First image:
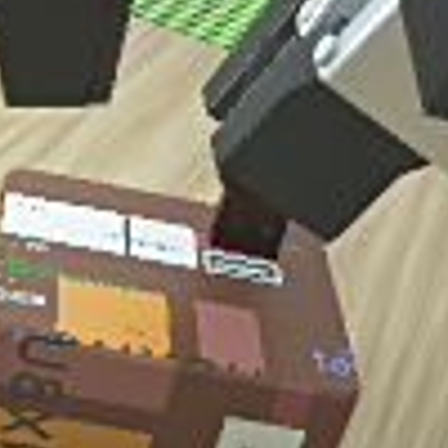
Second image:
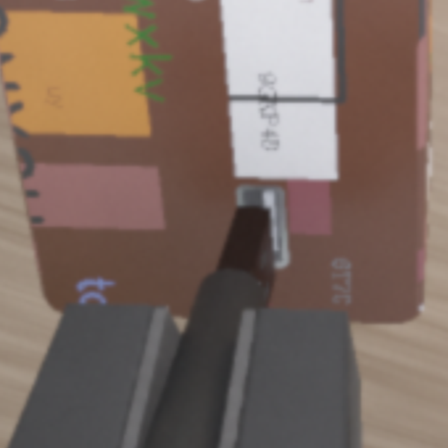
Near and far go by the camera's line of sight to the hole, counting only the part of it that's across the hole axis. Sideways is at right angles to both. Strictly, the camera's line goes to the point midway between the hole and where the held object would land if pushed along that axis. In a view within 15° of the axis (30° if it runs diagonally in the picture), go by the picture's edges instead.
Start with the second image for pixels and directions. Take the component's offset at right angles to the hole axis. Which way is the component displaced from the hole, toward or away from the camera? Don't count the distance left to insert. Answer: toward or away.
toward
